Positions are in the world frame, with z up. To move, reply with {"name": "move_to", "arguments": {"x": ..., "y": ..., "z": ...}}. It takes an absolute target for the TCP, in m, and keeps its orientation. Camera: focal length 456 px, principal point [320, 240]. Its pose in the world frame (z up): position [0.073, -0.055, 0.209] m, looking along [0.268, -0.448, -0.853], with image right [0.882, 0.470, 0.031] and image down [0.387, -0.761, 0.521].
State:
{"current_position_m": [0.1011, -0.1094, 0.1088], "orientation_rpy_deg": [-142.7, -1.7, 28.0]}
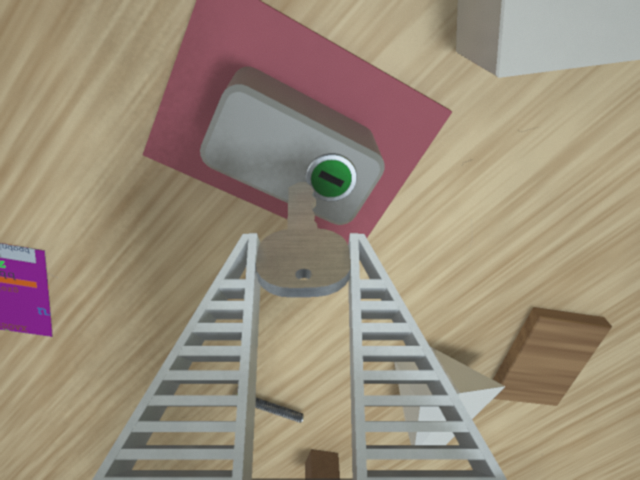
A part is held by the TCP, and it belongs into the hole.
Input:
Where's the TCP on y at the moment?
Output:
-0.1094
